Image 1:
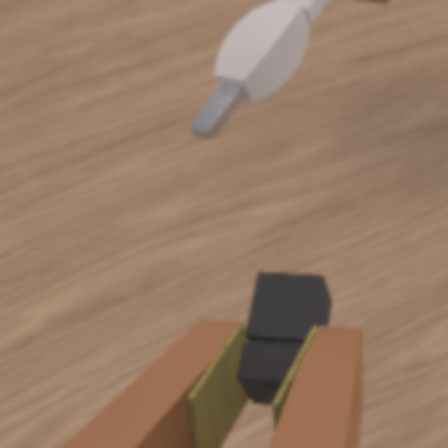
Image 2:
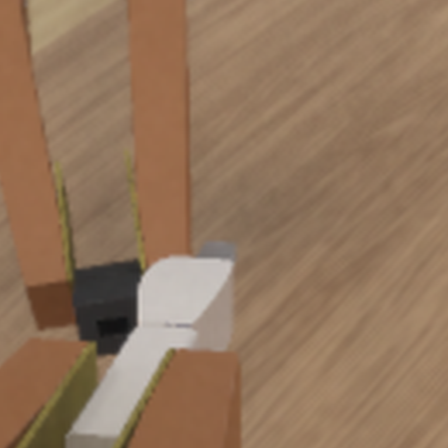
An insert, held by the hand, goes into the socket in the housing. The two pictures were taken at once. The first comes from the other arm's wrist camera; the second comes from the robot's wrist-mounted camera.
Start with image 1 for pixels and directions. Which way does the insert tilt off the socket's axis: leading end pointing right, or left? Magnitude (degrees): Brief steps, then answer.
Leading end at [199, 134]
30 mm back along its center line: [268, 43]
If it were straight, that would be at [230, 35]
The difference has a component of 39.1 px right
At about 4.24 px/mm, that's 39.1 / 4.24 = 9.2 mm
Its rear end leans asin(9.2 / 30) = 18° that way, so its leading end points left
So: left, 18°
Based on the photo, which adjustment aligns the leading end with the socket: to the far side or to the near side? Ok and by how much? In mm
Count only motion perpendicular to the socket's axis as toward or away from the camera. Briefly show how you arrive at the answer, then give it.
Image 1: leading end at [199, 134], socket at [296, 285]
Image 2: leading end at [222, 247], socket at [113, 327]
Let g be the gap along the axis, d the offset away from image 1's camera, and s the offset to the right in image 1
s ≈ -27.9 mm
In image 1 it looks 28.5 mm out along the axis: 0.89 g - 0.46 d - 0.04 s = 28.5
In image 2 it looks -12.7 mm out along the axis: 0.33 g + 0.85 d + 0.41 s = -12.7
Solving: g = 25.0 mm, d = -11.2 mm
So: far side, 11.2 mm
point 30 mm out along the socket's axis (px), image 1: [318, 173]
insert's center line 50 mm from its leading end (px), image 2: [151, 370]
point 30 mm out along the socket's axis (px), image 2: [117, 382]
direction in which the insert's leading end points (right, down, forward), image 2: [0.11, -0.46, 0.88]
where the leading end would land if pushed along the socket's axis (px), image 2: [210, 212]
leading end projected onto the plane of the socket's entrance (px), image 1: [172, 232]
